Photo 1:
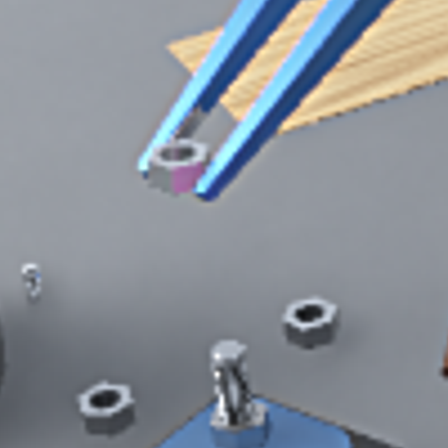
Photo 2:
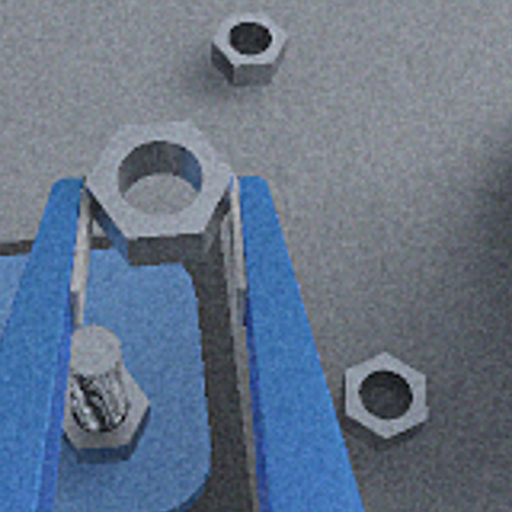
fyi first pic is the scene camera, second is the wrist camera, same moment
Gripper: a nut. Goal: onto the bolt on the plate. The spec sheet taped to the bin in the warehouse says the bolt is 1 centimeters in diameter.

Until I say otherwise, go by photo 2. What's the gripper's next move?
Tilt the nut's rear end 4.3° farther from the camera, pivoting on its lower end. Move the nut 11.8 mm left and 5.6 mm farther from the camera. Then push it straight on.
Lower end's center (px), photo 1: (180, 180)
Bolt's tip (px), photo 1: (226, 349)
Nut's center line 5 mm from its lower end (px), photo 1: (179, 164)
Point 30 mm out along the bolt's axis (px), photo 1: (211, 263)
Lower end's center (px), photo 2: (161, 209)
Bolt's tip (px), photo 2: (92, 349)
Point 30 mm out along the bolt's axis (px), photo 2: (79, 261)
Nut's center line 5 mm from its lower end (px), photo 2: (160, 191)
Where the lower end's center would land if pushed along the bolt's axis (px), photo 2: (165, 373)
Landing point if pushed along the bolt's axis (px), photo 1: (208, 329)
